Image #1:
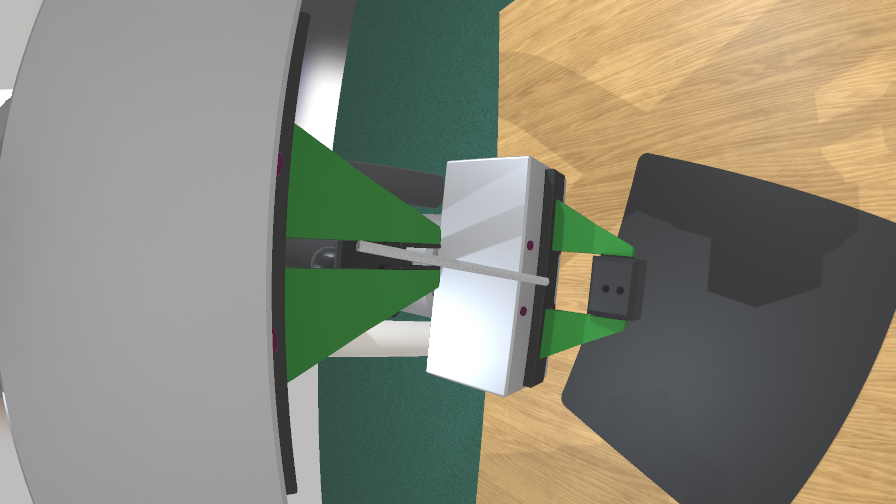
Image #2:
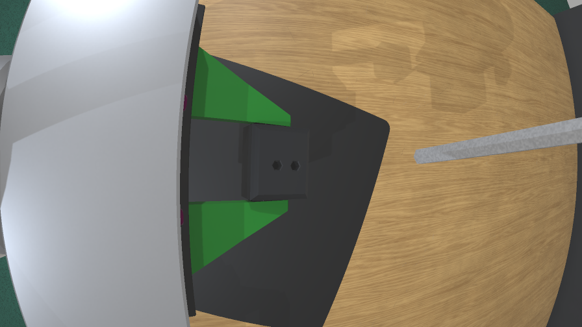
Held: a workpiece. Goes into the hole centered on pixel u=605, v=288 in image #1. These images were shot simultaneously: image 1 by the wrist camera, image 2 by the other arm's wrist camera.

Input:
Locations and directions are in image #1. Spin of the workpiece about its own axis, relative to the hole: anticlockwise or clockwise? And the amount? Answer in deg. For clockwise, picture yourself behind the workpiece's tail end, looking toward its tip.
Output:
Hard to tell from this view: probably between 11 deg clockwise and 20 deg anticlockwise. I'd look again from closer, or from another side.
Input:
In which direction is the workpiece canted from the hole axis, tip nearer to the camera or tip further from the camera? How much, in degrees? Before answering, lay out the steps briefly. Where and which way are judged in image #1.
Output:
If it were straight, the workpiece would be seen about 31° from end-on
It's seen about 41° from end-on
Its tail end leans 41 - 31 = 10° further from the camera, so its tip points nearer to the camera
Answer: 10 deg nearer
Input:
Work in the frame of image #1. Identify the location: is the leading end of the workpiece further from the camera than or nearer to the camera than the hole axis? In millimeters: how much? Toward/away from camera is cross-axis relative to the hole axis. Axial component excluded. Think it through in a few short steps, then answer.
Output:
Image #1: tip at x=546, y=281, hole at x=605, y=288
Image #2: tip at x=418, y=156, hole at x=277, y=165
Let g be the gap along the axis, d the offset away from image #1's camera, and s the offset downward in image #1
s ≈ -2.6 mm
In image #1 it looks 21.3 mm out along the axis: 0.39 g + 0.92 d + 0.02 s = 21.3
In image #2 it looks 27.0 mm out along the axis: 0.39 g - 0.92 d + 0.11 s = 27.0
Solving: g = 62.4 mm, d = -3.2 mm
Answer: 3.2 mm nearer
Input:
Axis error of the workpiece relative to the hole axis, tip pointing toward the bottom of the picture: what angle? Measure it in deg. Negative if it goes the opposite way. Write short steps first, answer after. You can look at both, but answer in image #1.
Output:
Tip at x=546, y=281
50 mm back along its center line: x=428, y=259
If it were straight, that would be at x=446, y=278
The difference has a component of 19.0 px toward the top of the picture
At about 3.68 px/mm, that's 19.0 / 3.68 = 5.2 mm
Its tail end leans asin(5.2 / 50) = 6° that way, so its tip points toward the bottom of the picture
Answer: +6
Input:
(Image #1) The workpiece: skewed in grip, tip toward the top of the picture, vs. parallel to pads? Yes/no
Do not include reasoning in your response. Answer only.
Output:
No
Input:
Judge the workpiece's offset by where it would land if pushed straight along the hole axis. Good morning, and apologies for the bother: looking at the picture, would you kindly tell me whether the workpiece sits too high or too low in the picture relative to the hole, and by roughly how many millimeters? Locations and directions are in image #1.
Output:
Too high, by 2.6 mm
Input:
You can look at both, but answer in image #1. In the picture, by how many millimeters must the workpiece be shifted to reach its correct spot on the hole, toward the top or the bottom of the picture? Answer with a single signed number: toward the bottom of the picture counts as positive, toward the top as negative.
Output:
+2.6 mm
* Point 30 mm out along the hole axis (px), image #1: x=578, y=289
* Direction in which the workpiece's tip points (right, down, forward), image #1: [0.81, 0.17, 0.56]
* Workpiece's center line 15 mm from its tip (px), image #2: x=481, y=147
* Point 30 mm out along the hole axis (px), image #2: x=317, y=167
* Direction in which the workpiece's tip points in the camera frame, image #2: [-0.27, 0.08, 0.96]
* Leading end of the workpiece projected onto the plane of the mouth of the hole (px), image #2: x=284, y=158
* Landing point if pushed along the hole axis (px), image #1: x=611, y=283
